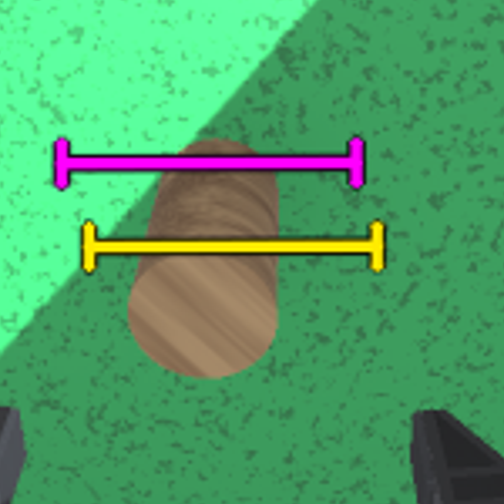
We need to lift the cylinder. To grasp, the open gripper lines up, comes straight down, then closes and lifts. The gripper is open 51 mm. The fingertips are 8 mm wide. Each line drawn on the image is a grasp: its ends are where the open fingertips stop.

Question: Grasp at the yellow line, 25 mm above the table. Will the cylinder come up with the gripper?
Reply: Yes
